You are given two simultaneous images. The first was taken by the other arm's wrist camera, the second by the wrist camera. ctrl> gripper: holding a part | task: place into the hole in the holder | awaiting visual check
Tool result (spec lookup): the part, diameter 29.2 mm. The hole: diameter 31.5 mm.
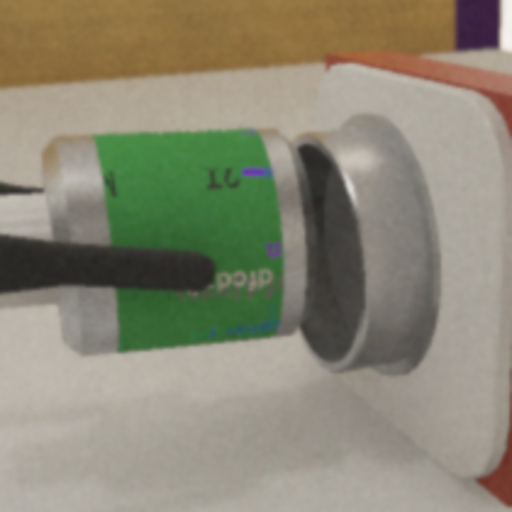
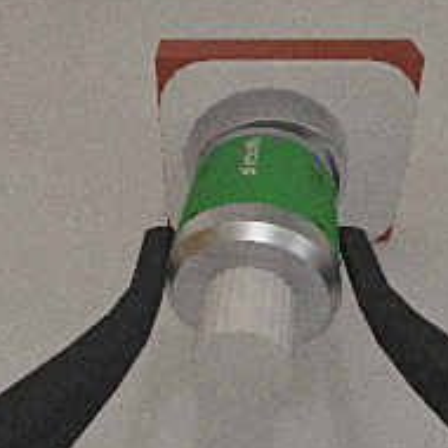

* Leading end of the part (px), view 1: [293, 232]
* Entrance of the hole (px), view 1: [316, 255]
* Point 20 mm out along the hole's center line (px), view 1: [181, 273]
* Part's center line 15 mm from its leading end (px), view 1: [187, 240]
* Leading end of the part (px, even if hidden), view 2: [264, 181]
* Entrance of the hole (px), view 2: [268, 186]
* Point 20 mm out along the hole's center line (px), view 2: [274, 250]
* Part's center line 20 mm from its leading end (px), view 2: [256, 245]
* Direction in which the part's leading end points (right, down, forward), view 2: [0.12, -0.48, 0.87]
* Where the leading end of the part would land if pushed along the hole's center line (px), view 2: [263, 173]
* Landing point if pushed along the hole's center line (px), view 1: [312, 230]

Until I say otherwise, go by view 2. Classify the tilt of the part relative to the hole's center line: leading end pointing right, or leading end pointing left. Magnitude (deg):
7° right

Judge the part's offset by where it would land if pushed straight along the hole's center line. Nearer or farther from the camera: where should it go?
farther

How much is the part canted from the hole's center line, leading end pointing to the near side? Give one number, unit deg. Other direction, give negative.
-2

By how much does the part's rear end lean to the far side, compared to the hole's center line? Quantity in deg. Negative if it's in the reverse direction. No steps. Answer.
-2

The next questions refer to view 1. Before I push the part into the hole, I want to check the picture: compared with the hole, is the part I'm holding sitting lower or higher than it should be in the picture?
higher

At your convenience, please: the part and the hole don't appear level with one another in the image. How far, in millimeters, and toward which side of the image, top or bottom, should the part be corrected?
Toward the bottom, 3.6 mm
